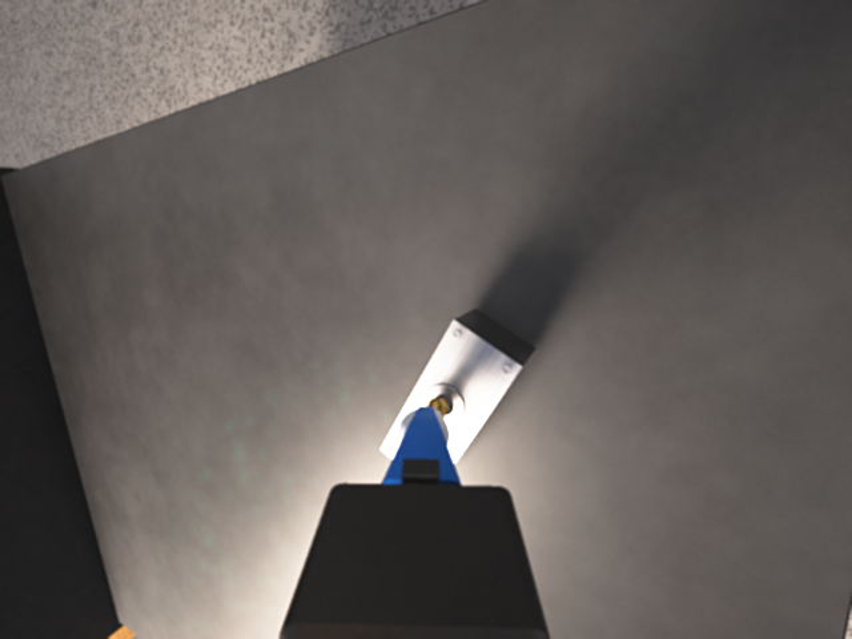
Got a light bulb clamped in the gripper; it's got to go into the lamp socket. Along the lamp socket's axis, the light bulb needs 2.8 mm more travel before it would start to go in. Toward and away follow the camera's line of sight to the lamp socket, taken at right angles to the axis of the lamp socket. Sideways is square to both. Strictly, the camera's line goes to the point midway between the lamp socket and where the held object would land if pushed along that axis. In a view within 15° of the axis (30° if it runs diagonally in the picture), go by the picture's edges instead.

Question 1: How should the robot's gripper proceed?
Tilt the light bulb's rear end 10.6 degrees up in the image and 2.6 degrees away from the camera, pivoting on its leading end. Shift the light bulb 2 mm down in the image and 1 mm towards the camera. Then slide it straight in.
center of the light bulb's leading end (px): (438, 406)
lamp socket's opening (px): (443, 405)
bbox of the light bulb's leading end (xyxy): [428, 396, 448, 415]
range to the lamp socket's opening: 21.1 cm
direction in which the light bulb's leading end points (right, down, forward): [0.29, -0.30, 0.91]
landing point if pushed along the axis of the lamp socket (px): (440, 404)
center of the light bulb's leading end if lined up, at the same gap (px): (441, 407)
